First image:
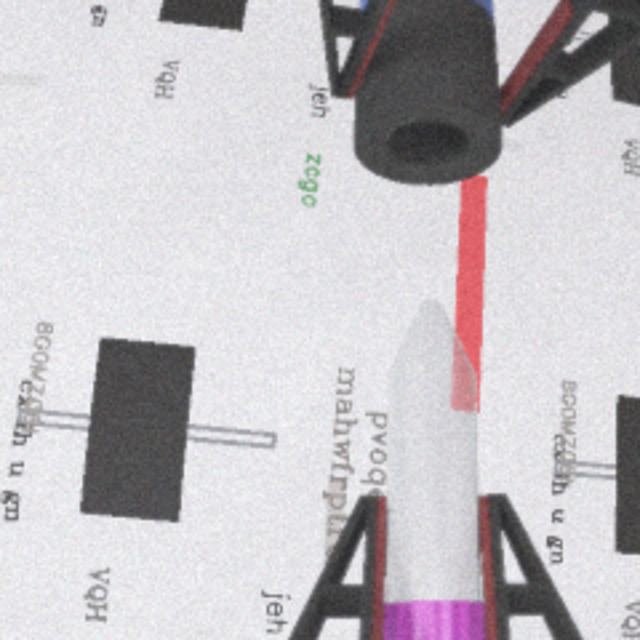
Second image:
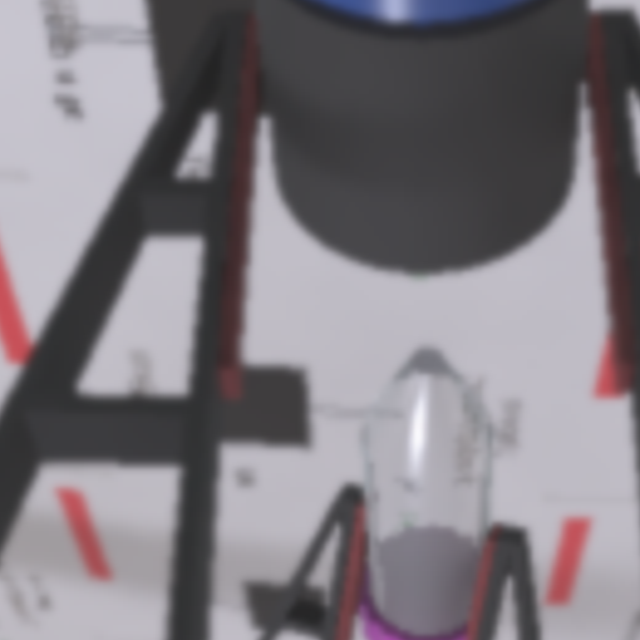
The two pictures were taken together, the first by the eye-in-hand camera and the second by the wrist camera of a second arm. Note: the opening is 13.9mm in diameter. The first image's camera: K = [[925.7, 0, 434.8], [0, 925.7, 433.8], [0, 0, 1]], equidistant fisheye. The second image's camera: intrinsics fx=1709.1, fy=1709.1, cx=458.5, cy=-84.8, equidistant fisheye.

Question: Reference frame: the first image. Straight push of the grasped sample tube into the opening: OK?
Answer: Yes. It's lined up and straight, so guide it straight in.
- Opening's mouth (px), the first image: (428, 147)
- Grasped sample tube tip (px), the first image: (430, 304)
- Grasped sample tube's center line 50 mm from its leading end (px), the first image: (434, 633)
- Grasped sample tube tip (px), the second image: (427, 360)
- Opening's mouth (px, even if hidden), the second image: (424, 155)
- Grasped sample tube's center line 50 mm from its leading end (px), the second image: (429, 599)
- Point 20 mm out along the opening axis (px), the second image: (426, 301)
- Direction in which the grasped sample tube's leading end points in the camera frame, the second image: [0.01, -0.77, -0.64]
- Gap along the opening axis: 29.2 mm
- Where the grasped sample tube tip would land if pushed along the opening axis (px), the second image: (425, 156)
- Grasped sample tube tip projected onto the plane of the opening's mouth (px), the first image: (428, 147)
